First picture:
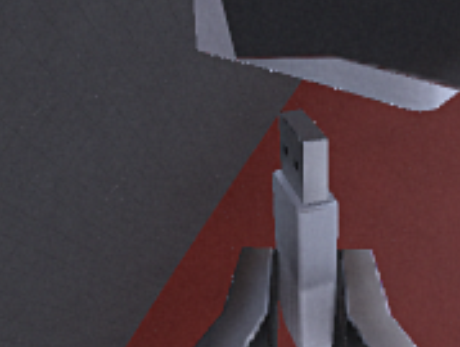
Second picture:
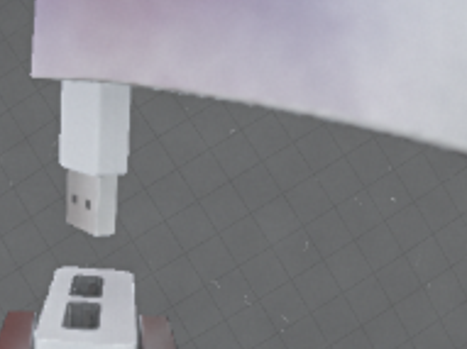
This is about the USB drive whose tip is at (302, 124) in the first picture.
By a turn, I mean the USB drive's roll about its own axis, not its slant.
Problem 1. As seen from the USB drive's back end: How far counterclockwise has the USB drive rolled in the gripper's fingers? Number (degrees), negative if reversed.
-20.5
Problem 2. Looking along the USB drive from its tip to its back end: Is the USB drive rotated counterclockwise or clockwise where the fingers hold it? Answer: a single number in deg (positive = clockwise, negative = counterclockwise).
-20.5
